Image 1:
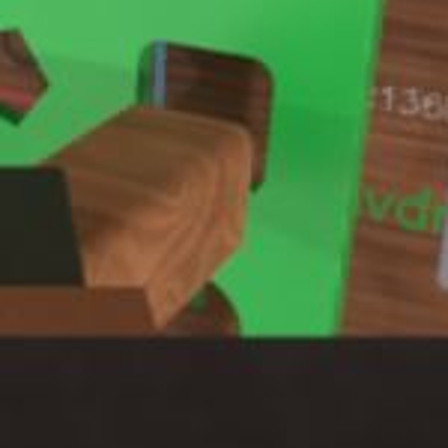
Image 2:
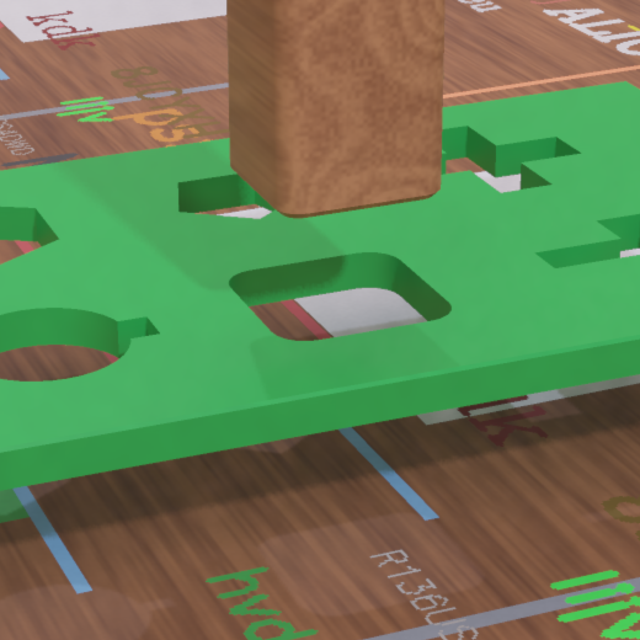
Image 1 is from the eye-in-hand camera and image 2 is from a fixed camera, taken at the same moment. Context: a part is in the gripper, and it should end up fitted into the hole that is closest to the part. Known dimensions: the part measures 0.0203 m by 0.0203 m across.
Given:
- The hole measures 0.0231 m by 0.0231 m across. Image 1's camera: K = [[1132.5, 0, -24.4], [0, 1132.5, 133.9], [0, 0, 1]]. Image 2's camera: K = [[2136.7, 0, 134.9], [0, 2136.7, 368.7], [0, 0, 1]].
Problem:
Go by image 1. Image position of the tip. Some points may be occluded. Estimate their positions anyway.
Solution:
(184, 176)

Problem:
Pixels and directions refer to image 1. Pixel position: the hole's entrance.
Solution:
(200, 117)

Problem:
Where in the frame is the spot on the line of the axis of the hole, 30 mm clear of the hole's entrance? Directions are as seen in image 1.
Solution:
(112, 180)

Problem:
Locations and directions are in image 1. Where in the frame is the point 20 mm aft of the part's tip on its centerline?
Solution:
(121, 226)

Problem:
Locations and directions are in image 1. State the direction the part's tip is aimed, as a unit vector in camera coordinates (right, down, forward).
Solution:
[0.56, -0.30, 0.77]

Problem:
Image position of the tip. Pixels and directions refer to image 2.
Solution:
(333, 182)

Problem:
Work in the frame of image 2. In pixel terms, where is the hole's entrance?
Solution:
(338, 294)

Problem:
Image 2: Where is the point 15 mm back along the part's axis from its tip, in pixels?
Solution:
(333, 59)

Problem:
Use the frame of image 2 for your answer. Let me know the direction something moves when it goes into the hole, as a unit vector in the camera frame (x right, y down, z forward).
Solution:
[0.04, 0.90, 0.43]

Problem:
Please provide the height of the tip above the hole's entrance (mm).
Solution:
16.9 mm

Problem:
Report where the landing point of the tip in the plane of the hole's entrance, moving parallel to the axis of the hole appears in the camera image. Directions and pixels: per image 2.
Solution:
(333, 314)

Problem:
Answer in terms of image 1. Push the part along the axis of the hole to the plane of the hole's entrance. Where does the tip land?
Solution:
(230, 140)

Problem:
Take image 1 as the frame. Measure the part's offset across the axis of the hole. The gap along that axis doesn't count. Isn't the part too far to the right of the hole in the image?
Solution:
Yes

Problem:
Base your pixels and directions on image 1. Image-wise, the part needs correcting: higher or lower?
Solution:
Higher

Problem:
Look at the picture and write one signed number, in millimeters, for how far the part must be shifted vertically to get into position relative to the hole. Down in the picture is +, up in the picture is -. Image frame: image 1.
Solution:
-2.8 mm
